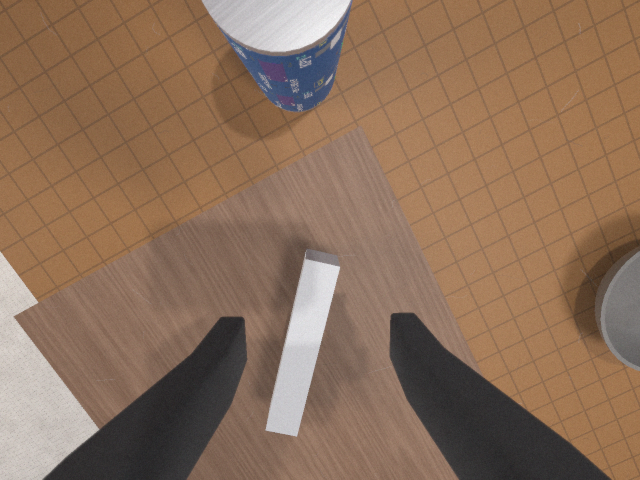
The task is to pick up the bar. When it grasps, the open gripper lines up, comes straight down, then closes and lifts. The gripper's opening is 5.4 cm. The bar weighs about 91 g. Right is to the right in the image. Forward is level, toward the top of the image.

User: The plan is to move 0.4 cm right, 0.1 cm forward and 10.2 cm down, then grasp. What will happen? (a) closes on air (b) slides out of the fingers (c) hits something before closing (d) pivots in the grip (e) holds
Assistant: a

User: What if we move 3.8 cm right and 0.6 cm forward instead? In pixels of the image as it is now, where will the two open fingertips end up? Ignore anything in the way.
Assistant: (348, 324) and (492, 321)

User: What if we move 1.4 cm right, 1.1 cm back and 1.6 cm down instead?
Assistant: (288, 344) and (414, 341)

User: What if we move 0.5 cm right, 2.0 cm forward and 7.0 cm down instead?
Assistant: (277, 246) and (374, 244)

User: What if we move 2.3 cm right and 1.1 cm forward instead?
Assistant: (306, 312) and (451, 308)
